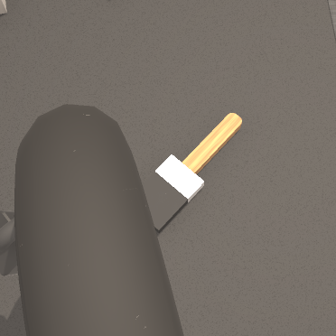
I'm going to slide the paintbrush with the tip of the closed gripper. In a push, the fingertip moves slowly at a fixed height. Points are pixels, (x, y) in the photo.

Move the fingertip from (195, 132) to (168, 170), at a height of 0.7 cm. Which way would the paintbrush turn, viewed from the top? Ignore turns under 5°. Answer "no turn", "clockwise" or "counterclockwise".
counterclockwise
